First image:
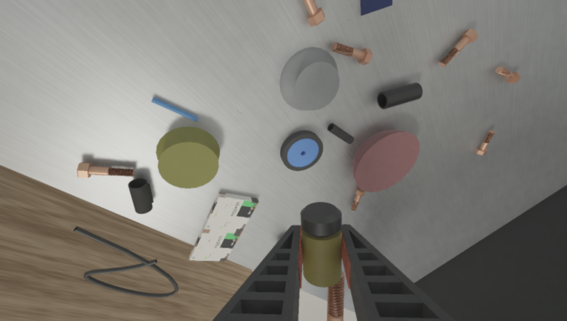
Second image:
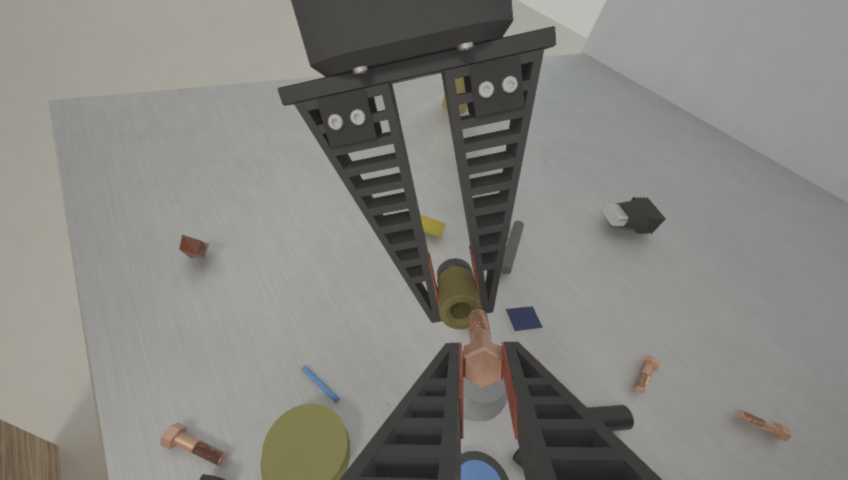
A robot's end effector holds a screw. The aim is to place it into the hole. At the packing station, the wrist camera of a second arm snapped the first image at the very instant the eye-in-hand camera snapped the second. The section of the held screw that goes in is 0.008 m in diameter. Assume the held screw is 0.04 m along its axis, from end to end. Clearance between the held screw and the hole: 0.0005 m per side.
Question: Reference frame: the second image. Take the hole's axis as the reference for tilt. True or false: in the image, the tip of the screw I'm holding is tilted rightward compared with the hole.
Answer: True

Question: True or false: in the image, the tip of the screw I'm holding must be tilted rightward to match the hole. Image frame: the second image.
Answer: False

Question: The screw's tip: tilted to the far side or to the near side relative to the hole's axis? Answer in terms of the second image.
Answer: Far side

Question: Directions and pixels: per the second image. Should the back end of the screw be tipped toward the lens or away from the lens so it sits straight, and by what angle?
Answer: Away from the lens, 16.7°

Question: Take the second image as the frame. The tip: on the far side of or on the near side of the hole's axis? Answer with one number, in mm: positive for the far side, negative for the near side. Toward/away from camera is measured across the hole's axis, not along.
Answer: 2

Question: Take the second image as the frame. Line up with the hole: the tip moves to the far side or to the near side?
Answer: Near side
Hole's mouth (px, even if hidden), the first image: (322, 273)
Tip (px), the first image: (336, 272)
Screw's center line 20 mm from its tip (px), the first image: (335, 314)
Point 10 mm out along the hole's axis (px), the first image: (322, 290)
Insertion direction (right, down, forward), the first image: [-0.06, -0.96, -0.27]
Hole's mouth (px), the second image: (460, 313)
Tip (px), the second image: (478, 317)
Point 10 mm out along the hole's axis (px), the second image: (463, 329)
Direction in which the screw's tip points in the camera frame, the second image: [0.11, -0.19, 0.98]
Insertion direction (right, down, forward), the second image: [-0.01, -0.45, 0.89]
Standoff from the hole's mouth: 2 mm
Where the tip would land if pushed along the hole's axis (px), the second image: (477, 315)
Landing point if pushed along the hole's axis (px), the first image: (336, 270)
